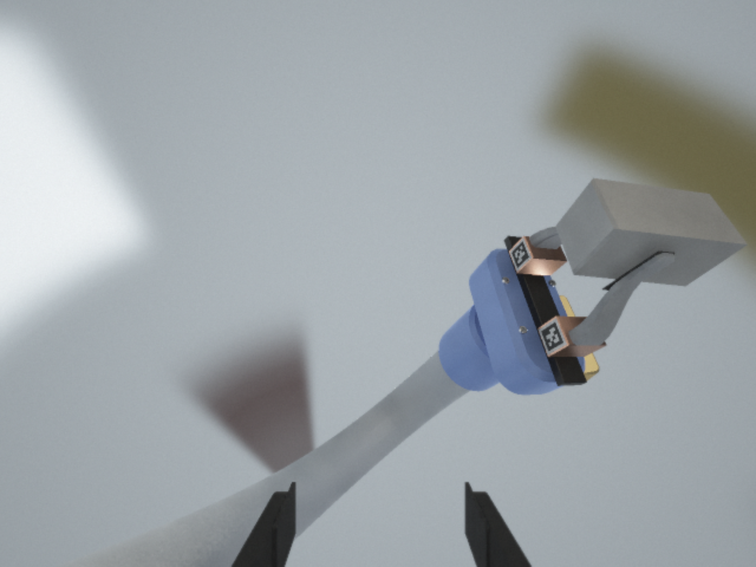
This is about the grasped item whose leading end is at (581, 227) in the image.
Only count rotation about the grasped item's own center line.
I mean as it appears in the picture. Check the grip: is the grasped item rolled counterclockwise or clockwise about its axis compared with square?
counterclockwise

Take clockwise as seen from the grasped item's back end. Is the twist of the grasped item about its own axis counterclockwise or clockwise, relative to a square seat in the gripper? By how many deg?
clockwise, 3°

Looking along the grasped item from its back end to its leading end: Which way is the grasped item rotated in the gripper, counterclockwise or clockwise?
clockwise

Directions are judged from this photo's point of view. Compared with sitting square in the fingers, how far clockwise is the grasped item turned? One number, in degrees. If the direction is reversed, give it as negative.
-3
